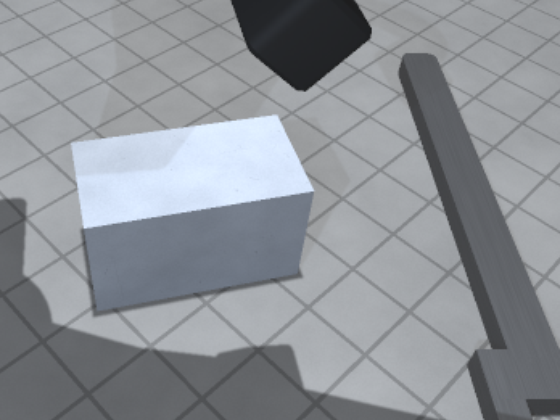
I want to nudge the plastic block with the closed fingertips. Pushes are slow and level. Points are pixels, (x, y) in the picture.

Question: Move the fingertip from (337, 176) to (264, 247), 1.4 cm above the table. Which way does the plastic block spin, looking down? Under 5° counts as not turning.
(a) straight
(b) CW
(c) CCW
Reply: b
